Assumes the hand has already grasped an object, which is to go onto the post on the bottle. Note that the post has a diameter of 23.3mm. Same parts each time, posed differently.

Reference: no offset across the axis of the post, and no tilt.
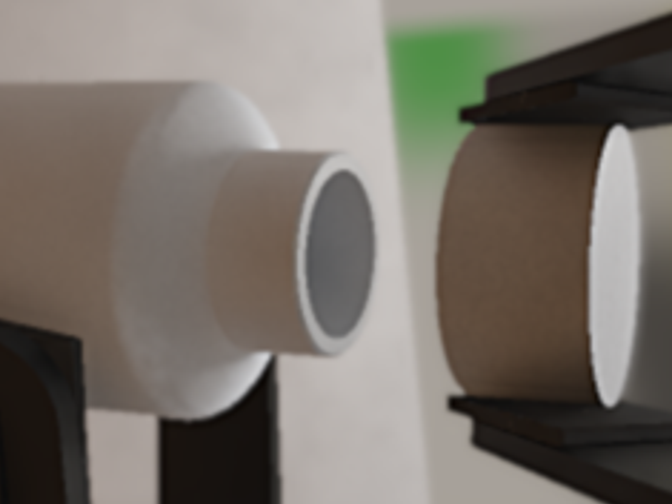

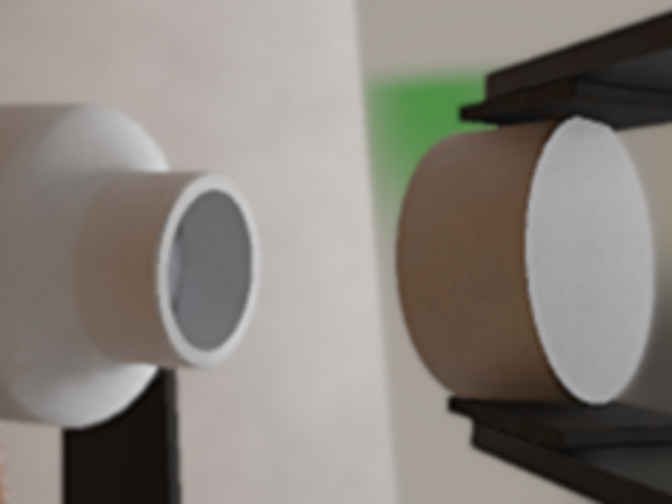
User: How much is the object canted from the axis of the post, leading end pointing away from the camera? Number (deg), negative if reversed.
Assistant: 15
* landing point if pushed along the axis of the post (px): (214, 254)

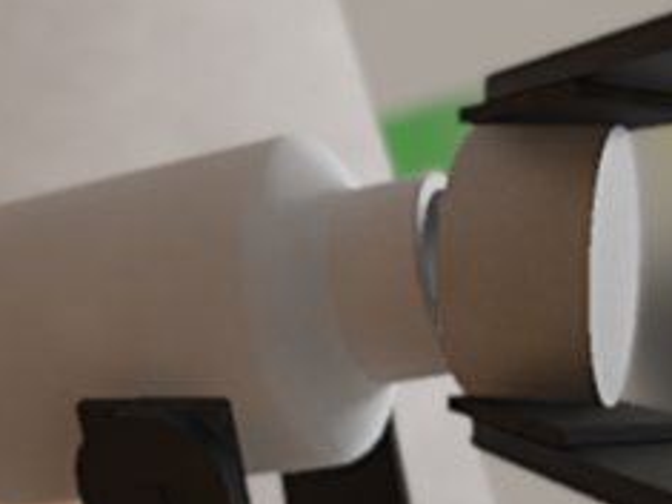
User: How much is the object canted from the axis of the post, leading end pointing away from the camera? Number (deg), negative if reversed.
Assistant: 0
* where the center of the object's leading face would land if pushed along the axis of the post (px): (438, 267)

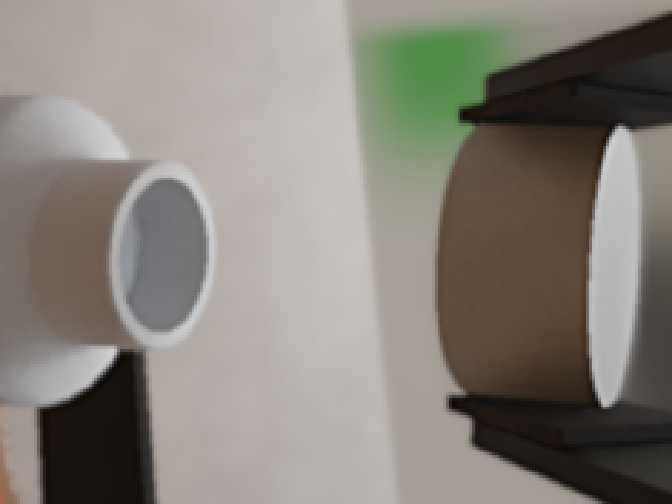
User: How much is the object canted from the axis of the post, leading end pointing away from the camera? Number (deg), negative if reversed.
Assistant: 0
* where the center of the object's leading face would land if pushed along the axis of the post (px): (150, 245)

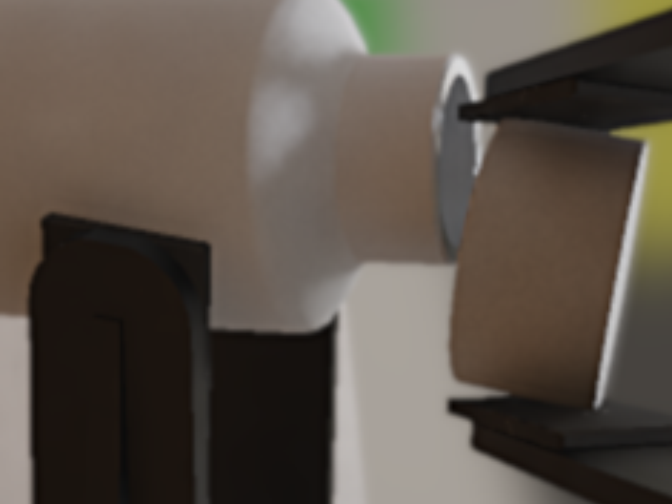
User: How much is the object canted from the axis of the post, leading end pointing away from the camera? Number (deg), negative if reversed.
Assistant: -1
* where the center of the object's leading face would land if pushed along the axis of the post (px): (452, 248)

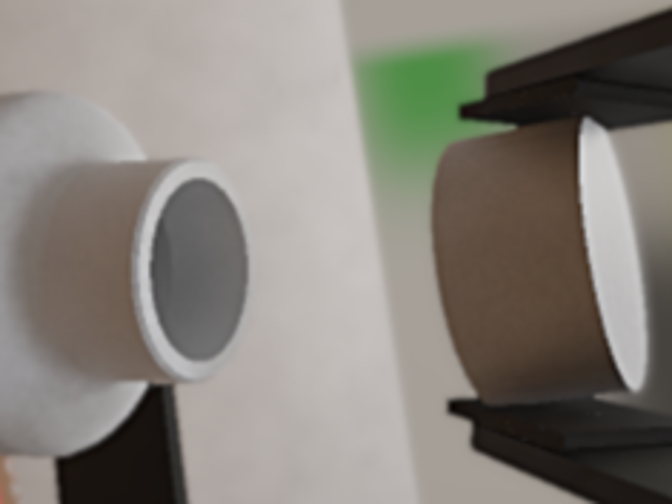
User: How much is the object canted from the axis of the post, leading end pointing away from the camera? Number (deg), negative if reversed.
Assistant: 0
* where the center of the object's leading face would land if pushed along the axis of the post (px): (262, 276)

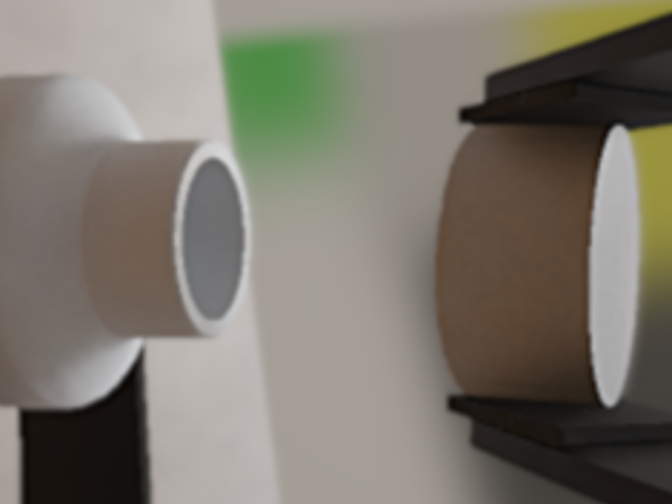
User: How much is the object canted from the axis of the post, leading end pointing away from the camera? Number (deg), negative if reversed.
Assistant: 9
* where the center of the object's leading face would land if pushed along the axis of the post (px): (200, 261)

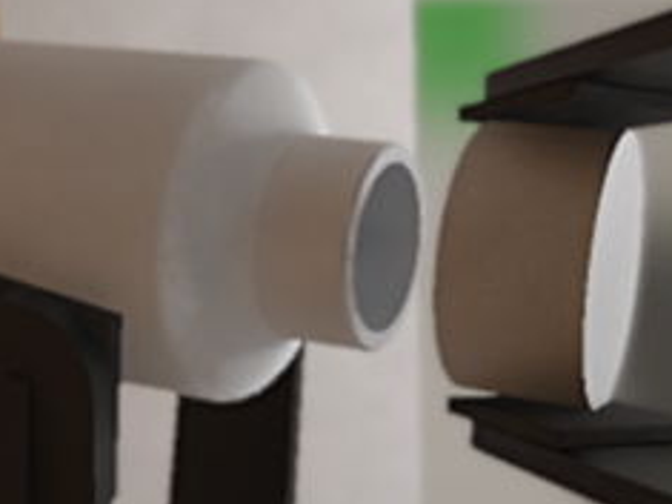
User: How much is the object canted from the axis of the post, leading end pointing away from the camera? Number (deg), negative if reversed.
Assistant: 0
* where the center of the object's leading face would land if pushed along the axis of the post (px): (392, 242)
